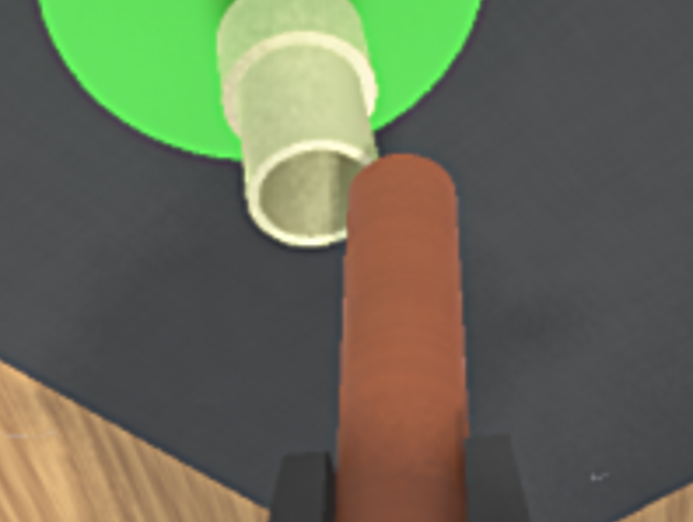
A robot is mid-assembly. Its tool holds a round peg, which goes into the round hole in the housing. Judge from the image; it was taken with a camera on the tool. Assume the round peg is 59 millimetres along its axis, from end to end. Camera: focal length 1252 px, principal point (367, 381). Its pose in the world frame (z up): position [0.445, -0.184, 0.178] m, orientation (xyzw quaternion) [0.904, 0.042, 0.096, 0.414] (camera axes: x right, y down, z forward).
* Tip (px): (401, 198)
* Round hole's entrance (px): (316, 194)
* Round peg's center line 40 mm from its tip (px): (403, 433)
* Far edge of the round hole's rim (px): (325, 235)
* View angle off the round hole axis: 42°
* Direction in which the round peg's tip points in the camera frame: [0.01, -0.73, 0.69]
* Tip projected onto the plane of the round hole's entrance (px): (392, 158)
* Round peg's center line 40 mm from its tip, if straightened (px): (459, 443)
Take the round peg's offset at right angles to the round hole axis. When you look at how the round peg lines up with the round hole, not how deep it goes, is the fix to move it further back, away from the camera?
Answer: Yes
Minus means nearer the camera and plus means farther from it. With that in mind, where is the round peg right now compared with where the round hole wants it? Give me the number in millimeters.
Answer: -4 mm
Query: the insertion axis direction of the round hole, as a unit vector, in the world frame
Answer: [0.00, 0.00, -1.00]
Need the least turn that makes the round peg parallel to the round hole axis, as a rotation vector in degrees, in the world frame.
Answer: [2, 9, 0]
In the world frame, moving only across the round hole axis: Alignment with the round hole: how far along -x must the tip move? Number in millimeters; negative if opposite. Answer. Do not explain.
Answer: 9
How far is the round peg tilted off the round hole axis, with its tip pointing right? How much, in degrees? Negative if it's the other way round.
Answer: 8
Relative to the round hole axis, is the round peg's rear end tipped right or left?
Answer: Left
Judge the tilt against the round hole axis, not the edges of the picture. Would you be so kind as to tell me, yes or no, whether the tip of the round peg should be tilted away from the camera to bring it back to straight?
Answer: No
